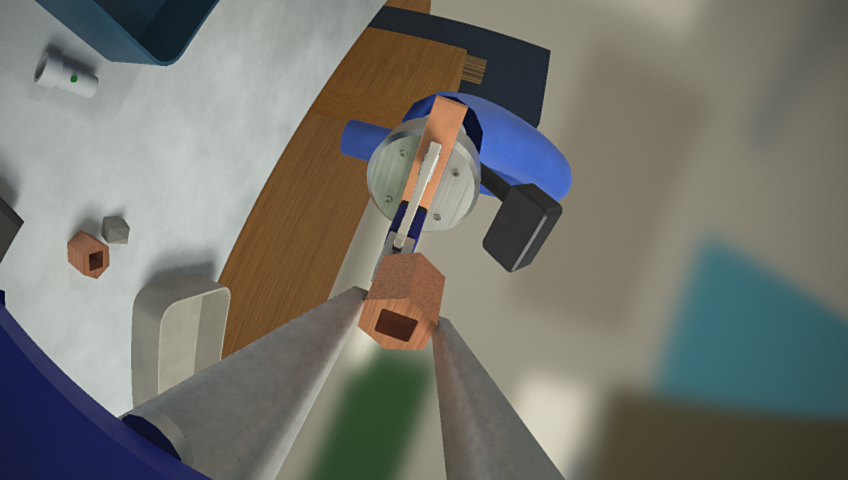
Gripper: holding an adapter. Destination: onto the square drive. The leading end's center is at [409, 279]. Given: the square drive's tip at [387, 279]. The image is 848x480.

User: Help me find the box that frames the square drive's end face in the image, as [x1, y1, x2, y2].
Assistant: [372, 266, 402, 291]

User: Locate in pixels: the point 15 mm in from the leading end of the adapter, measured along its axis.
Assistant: [402, 304]

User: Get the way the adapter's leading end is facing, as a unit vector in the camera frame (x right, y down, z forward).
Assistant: [0.17, -0.54, 0.83]

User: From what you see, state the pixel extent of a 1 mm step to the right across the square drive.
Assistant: 2.4

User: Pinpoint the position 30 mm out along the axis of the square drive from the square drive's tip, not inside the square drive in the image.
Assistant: [366, 333]

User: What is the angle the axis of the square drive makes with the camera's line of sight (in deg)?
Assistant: 45

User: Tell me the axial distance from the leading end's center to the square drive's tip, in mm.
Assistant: 3

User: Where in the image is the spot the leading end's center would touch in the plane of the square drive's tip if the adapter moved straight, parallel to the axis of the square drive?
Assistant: [411, 273]

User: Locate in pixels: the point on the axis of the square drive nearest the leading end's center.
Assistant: [385, 284]

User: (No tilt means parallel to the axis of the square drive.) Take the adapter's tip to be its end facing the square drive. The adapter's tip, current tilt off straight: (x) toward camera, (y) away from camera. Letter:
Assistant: y

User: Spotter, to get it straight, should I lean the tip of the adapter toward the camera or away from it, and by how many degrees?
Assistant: Toward the camera, 2°

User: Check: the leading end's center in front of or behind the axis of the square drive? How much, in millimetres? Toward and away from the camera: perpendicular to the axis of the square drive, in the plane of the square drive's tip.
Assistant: 7 mm in front
